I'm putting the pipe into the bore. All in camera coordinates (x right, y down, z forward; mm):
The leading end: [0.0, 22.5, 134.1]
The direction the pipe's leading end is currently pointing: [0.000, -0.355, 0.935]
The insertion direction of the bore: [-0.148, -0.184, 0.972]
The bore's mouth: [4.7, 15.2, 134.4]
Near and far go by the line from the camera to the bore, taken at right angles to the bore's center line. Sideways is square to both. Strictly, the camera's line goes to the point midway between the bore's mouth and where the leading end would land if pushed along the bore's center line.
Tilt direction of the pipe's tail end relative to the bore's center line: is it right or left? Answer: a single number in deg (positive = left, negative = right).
+12
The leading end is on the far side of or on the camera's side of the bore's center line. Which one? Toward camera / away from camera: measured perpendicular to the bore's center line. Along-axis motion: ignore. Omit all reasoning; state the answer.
Far side
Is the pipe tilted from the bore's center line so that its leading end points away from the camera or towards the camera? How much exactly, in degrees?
Towards, 5°
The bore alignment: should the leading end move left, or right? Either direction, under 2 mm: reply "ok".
Right
